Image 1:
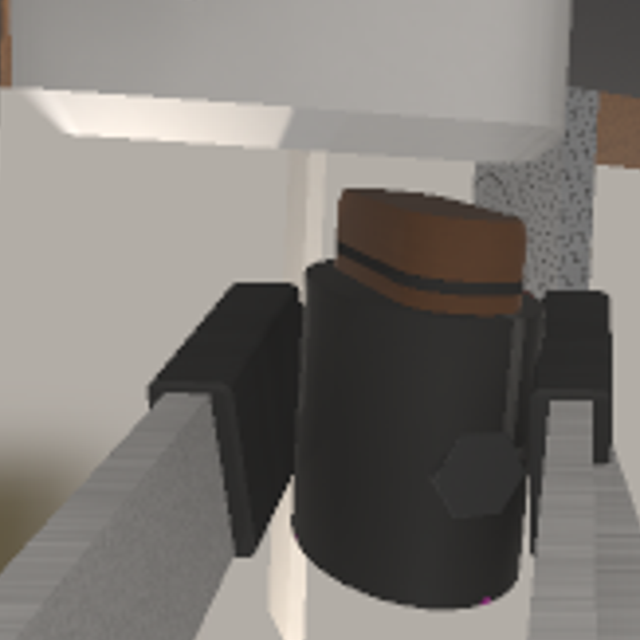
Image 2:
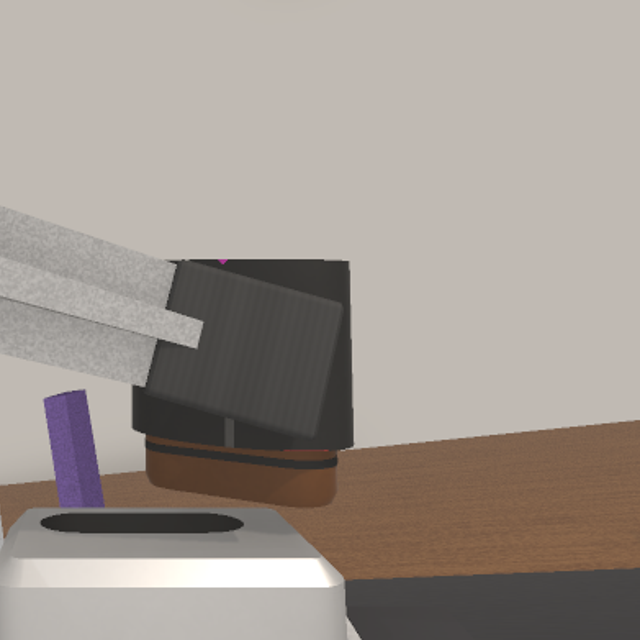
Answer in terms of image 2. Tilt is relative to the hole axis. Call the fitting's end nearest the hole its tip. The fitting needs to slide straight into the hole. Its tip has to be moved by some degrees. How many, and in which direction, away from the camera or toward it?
3 degrees, toward the camera.

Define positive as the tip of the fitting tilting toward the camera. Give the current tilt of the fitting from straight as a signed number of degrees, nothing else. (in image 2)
-3

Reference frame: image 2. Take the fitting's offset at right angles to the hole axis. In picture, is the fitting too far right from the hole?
Yes
